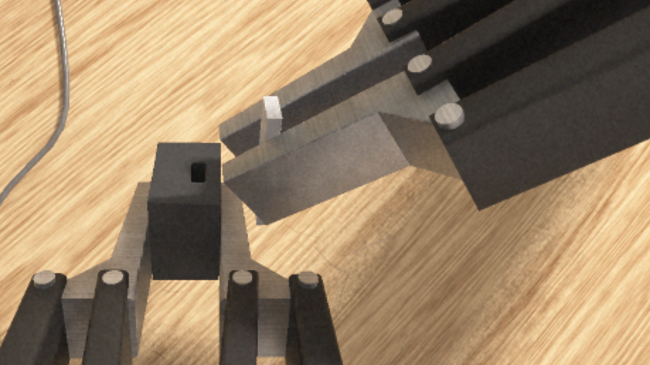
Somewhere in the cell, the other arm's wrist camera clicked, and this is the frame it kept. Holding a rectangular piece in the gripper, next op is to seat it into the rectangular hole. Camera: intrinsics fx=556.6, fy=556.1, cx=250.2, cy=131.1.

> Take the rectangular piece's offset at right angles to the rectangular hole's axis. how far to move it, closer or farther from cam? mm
farther, 18 mm

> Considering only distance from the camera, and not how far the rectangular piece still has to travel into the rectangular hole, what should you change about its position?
Move it farther from the camera

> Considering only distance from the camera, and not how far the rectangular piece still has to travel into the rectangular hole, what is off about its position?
It is too close to the camera

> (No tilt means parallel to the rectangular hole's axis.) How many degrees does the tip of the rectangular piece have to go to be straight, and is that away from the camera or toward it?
8°, toward the camera

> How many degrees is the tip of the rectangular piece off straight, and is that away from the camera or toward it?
8°, away from the camera

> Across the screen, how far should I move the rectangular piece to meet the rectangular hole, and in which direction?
17 mm to the left

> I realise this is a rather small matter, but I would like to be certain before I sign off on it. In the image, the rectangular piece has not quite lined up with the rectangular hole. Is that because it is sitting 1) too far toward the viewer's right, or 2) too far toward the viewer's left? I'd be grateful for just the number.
1
